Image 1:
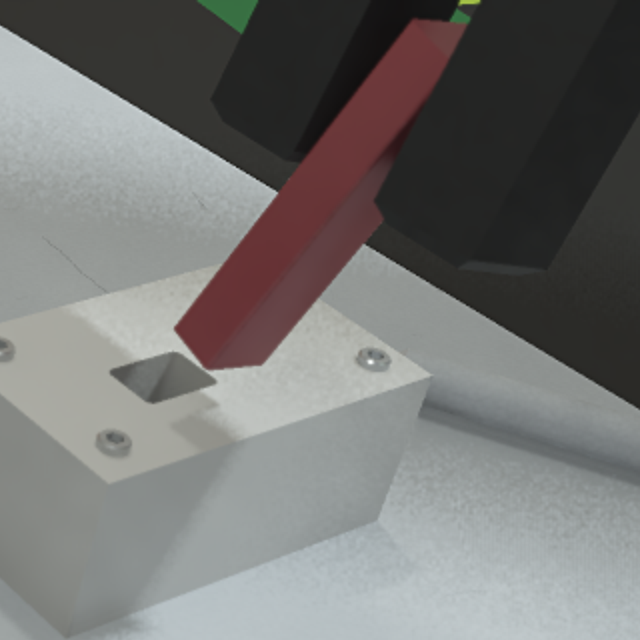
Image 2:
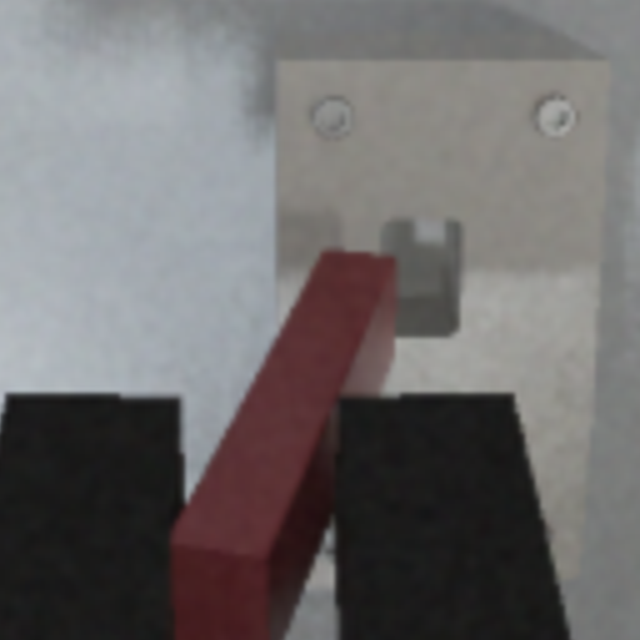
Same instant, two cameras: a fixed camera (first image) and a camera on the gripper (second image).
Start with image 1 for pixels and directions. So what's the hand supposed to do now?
Swing the grasped rectangular piece's tail end 19° left, pivoting on its tip. Shift the grasped rectangular piece 0.0054 m left and 0.0043 m farther from the camera. Then guide it straight in.
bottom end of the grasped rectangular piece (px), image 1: (218, 346)
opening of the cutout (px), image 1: (163, 376)
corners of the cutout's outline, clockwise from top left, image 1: (105, 370), (176, 349), (221, 383), (149, 405)
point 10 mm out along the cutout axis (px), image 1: (182, 308)
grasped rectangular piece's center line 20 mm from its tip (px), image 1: (318, 222)
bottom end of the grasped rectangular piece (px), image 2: (358, 305)
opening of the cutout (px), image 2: (421, 279)
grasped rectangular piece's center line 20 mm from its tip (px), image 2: (307, 418)
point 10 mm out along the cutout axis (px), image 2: (432, 309)
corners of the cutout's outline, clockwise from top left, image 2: (381, 220), (463, 219), (459, 336), (378, 337)
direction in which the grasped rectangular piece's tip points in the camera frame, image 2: [0.27, -0.31, 0.91]
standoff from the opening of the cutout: 0.0086 m
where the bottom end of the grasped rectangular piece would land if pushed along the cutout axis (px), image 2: (352, 279)
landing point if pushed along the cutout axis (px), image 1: (200, 405)

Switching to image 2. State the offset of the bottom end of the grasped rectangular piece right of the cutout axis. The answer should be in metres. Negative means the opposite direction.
-0.0065

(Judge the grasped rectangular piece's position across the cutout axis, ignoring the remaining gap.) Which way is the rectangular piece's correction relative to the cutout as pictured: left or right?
Right

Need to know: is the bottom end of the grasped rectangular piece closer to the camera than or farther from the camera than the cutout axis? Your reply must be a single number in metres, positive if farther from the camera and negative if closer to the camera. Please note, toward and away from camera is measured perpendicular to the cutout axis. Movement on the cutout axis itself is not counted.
-0.0020

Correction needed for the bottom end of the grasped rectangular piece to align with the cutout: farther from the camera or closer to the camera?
farther
